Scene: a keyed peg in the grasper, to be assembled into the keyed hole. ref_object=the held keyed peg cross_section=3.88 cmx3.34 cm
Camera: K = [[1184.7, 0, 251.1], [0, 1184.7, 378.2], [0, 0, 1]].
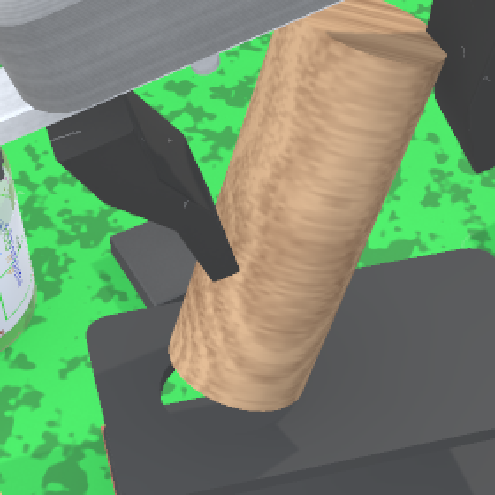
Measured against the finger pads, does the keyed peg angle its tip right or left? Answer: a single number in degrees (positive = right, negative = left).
-36
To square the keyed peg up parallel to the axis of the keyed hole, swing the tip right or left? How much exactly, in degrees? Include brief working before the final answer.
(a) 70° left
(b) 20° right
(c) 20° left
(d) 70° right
Tip at (237, 364)
50 mm back along its center line: (306, 183)
If it were straight, that would be at (224, 184)
The difference has a component of 82.7 px right
At about 4.76 px/mm, that's 82.7 / 4.76 = 17.4 mm
Its tail end leans asin(17.4 / 50) = 20° that way, so its tip points left
Answer: b
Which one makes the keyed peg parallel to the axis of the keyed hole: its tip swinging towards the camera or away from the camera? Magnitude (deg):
away, 4°
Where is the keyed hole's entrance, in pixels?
(229, 384)
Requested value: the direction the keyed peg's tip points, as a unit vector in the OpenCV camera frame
[-0.30, 0.76, 0.58]
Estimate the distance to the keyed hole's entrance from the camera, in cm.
28.6 cm
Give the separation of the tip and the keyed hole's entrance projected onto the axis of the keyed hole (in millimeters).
7.3 mm
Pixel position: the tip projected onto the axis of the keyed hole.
(227, 361)
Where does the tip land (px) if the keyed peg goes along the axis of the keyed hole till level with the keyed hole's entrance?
(238, 387)
